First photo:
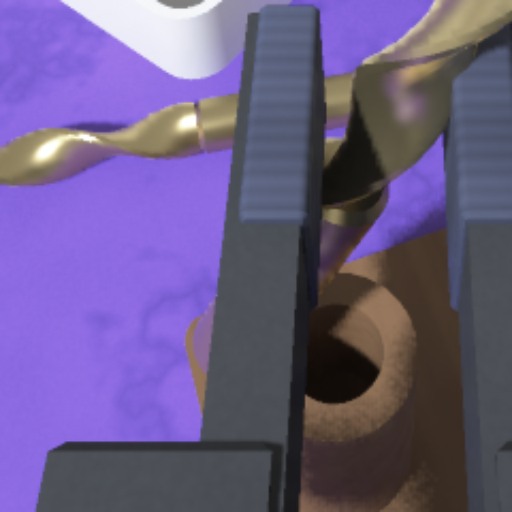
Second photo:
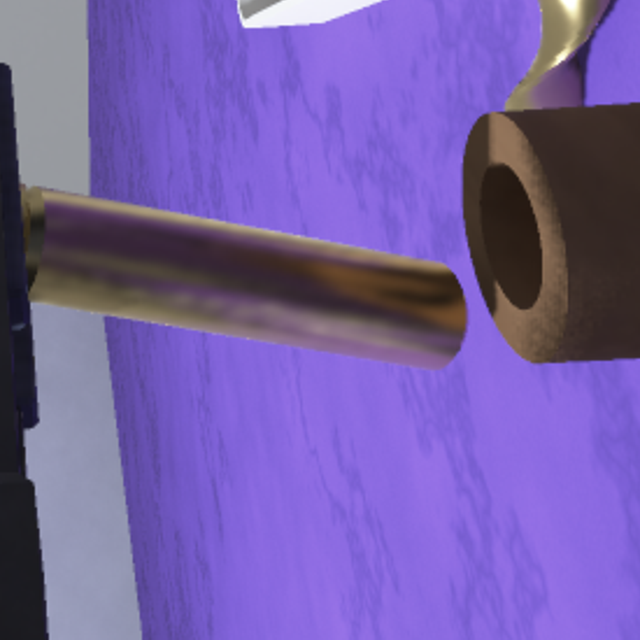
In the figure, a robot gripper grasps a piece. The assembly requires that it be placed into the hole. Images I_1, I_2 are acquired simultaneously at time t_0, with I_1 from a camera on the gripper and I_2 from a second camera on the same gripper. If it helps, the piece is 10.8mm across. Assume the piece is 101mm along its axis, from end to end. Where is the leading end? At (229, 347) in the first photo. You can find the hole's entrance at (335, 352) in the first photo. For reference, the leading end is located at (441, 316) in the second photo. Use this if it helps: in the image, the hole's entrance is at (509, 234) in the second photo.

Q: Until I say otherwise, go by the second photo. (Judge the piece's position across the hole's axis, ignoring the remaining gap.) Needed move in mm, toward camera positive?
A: 12.1 mm

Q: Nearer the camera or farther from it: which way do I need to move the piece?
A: Nearer the camera.

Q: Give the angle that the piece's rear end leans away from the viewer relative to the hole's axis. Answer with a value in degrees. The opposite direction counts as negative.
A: -18

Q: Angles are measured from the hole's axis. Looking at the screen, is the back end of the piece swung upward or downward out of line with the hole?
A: upward

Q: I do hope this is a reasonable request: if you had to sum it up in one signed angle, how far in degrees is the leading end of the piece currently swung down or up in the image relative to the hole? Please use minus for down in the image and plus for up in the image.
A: -12°
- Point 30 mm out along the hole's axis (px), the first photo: (327, 252)
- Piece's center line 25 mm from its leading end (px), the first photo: (287, 262)
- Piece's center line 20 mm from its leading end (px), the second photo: (261, 284)
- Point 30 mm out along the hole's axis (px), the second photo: (185, 253)
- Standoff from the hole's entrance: 3.7 mm
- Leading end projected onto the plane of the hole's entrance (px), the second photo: (478, 314)
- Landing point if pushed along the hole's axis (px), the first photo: (232, 358)
